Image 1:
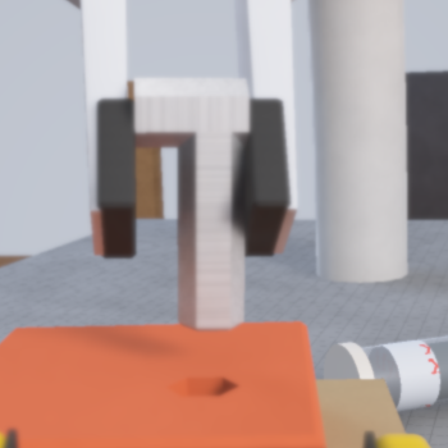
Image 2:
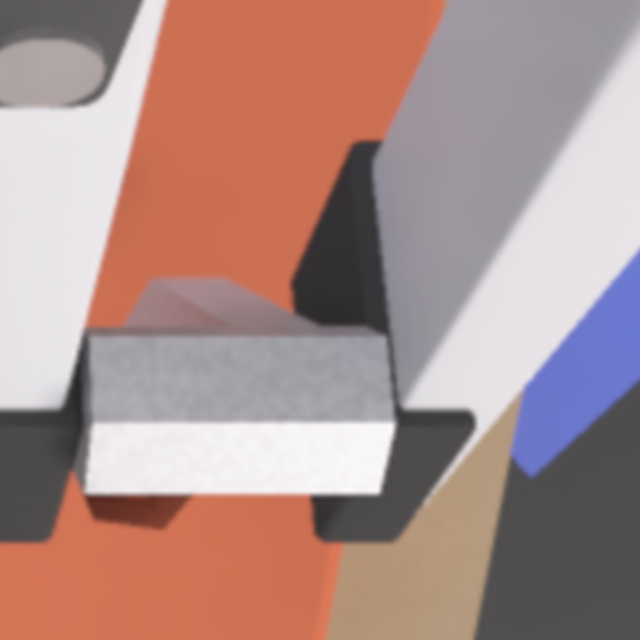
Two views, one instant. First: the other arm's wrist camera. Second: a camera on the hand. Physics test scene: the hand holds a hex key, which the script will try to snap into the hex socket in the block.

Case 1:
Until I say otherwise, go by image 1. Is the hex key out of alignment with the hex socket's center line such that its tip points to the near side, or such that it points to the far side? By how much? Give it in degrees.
0 degrees
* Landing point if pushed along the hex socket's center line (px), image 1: (212, 366)
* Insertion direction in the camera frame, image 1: [0.04, 0.99, 0.17]
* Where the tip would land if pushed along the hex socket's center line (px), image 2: (172, 328)
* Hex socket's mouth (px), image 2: (138, 465)
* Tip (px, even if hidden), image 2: (184, 338)

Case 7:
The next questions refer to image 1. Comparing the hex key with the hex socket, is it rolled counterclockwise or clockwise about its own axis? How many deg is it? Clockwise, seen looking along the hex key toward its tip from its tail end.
8 degrees counterclockwise

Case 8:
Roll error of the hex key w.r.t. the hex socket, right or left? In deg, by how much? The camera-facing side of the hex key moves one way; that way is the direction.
8 degrees right
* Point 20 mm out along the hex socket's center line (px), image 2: (174, 521)
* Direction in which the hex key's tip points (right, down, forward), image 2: [0.00, -0.19, 0.98]

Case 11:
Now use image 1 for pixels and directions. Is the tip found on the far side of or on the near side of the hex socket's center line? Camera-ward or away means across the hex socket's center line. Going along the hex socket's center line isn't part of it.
Far side
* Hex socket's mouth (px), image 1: (202, 386)
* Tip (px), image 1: (210, 325)
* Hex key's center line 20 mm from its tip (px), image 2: (242, 381)

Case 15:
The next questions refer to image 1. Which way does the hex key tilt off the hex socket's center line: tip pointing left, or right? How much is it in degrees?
2 degrees left

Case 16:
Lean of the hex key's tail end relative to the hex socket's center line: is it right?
Yes
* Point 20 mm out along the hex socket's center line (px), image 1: (197, 241)

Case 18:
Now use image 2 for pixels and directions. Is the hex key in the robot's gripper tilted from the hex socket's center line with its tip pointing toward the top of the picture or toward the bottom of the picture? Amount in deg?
0 degrees

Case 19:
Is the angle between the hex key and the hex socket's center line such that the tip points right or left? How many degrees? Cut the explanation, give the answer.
2 degrees left

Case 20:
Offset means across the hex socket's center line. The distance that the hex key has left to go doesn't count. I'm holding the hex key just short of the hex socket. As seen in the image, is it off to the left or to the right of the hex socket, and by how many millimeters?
To the right, 2.1 mm

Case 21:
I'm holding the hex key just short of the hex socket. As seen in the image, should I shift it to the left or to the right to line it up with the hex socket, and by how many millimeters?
To the left, 2.1 mm
